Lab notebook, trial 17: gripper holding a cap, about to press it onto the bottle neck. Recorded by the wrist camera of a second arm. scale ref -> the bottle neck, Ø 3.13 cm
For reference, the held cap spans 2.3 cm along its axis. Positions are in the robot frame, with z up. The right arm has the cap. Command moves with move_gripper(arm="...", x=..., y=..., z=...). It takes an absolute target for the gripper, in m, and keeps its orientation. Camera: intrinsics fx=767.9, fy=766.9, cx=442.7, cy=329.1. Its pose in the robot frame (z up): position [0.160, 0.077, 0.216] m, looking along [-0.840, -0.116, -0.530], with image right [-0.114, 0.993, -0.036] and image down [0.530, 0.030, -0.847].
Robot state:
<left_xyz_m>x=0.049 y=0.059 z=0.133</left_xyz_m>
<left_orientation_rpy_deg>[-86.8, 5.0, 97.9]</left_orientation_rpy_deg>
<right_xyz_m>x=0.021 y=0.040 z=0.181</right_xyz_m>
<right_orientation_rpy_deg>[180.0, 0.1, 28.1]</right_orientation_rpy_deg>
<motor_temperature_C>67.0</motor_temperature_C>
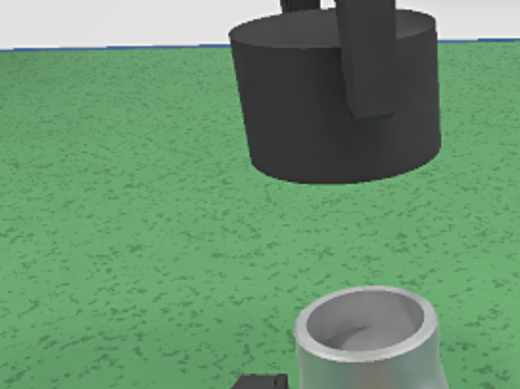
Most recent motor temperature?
67.0 C
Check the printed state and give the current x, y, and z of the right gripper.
x=0.021 y=0.040 z=0.181
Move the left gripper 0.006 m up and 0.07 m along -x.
move_gripper(arm="left", x=-0.021, y=0.059, z=0.139)
